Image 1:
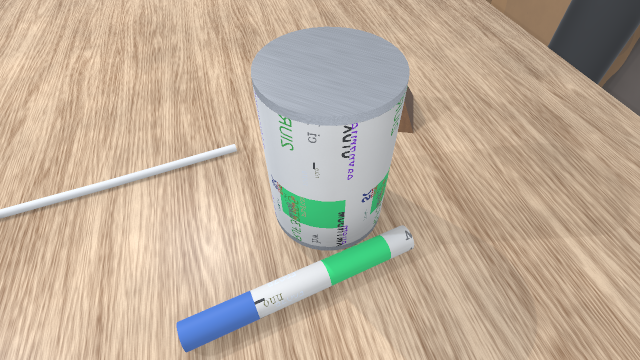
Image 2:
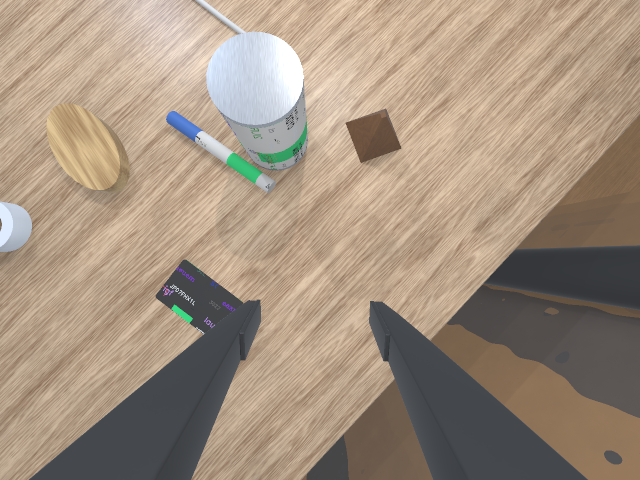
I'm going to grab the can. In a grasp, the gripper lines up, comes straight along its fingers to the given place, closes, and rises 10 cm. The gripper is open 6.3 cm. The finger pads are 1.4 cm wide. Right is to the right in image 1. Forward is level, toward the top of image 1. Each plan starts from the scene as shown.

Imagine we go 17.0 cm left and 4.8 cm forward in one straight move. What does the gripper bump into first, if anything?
Nothing

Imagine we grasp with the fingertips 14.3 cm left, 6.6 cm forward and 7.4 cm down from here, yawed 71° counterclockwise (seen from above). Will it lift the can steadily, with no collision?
No.

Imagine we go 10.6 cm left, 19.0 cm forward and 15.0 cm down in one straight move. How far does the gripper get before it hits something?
About 21.8 cm
